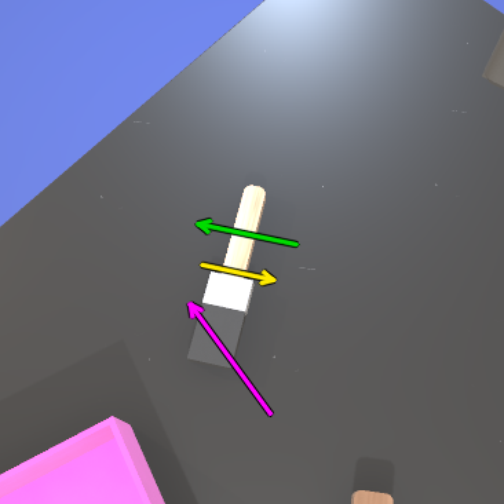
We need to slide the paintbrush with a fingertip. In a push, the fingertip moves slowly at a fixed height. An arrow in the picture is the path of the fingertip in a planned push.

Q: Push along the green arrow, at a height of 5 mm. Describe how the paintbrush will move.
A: It slides, and turns counterclockwise by about 35° (seen from above).

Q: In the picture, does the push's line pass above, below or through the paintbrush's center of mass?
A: Above it

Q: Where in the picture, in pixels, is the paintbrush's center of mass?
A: [231, 283]

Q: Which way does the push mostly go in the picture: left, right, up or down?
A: left
